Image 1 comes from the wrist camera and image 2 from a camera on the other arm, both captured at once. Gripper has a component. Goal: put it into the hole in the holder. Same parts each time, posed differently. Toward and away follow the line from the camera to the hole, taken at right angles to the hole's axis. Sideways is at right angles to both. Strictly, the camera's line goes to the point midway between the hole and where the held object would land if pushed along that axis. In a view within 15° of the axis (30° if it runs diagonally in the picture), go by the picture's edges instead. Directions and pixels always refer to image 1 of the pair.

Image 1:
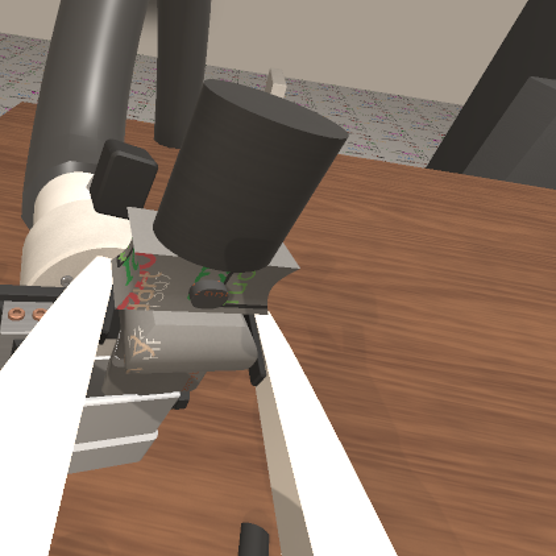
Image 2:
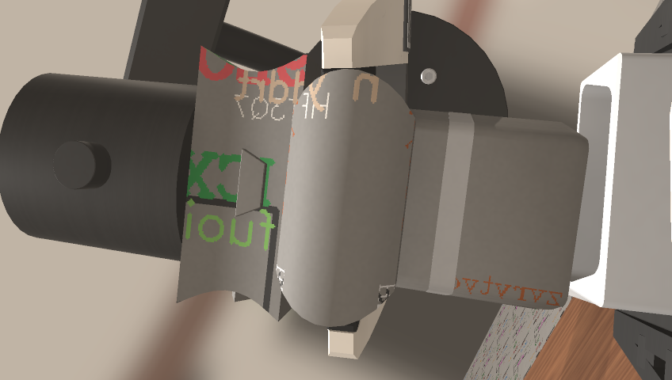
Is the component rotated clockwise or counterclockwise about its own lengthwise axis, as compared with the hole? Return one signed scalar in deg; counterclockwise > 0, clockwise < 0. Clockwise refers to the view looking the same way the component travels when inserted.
-3.2

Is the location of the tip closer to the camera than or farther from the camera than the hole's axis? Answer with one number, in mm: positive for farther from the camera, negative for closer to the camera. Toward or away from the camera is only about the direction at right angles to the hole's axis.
3

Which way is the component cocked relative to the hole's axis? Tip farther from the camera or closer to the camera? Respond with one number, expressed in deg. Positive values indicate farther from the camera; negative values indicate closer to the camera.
1.2

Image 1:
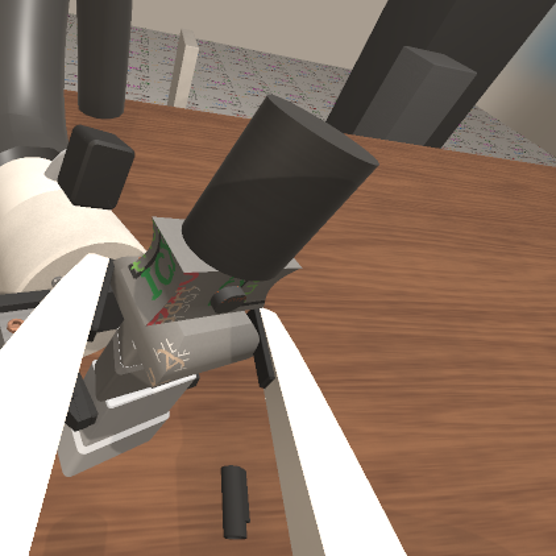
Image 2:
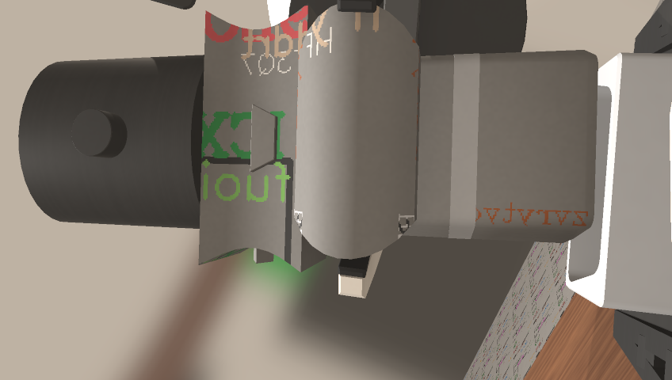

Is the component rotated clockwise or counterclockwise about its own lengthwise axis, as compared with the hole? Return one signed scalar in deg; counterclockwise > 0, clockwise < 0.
-1.2

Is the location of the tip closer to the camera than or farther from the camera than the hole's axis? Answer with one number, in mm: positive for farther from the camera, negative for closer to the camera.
-5

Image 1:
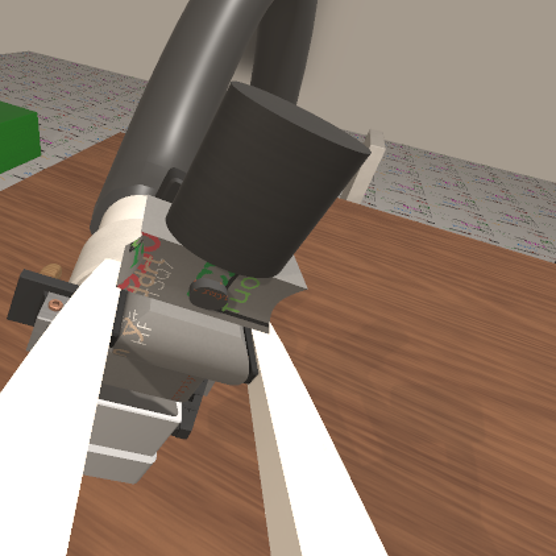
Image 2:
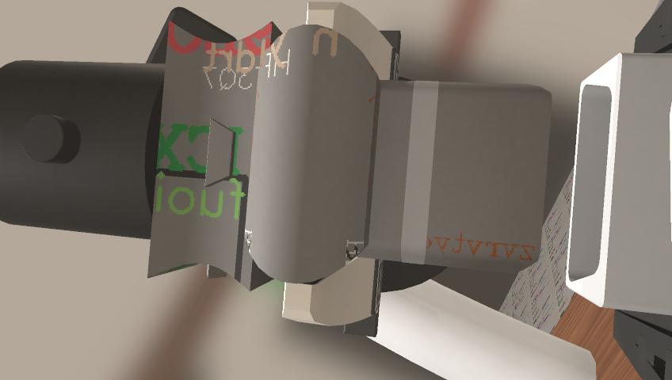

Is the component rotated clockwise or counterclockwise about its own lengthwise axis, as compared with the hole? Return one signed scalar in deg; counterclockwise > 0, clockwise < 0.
0.0

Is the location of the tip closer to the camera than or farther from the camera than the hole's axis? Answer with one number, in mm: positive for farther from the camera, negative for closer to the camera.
0

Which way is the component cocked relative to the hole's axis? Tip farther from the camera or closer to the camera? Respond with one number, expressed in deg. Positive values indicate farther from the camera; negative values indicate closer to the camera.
0.0

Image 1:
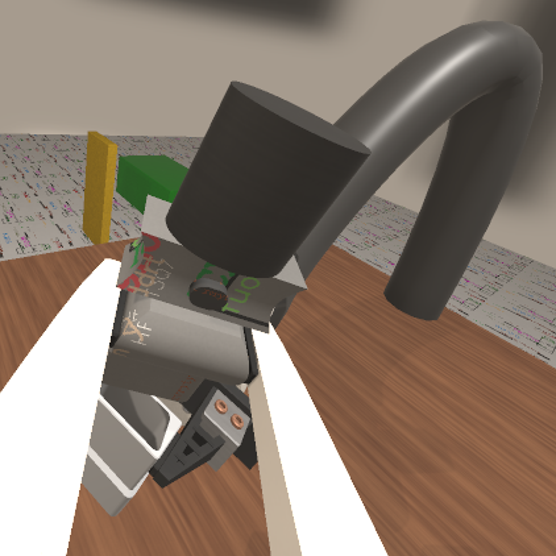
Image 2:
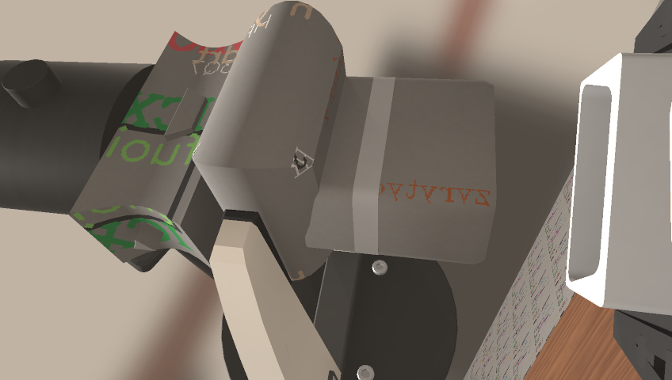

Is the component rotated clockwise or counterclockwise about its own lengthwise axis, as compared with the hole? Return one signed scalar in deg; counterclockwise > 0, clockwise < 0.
33.2

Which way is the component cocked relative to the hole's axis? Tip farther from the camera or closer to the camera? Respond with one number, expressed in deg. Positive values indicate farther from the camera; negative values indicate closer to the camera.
0.0
